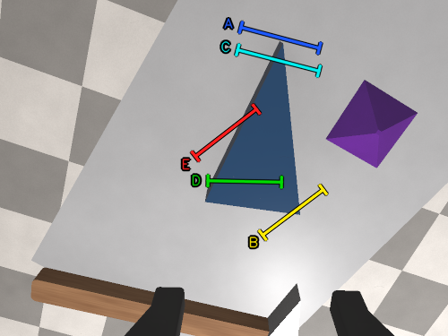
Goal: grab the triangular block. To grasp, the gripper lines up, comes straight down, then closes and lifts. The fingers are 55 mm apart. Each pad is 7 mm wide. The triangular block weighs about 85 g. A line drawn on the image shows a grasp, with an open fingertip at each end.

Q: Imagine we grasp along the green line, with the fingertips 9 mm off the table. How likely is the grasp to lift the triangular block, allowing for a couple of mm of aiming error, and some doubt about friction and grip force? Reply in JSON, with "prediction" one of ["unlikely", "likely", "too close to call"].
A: {"prediction": "unlikely"}
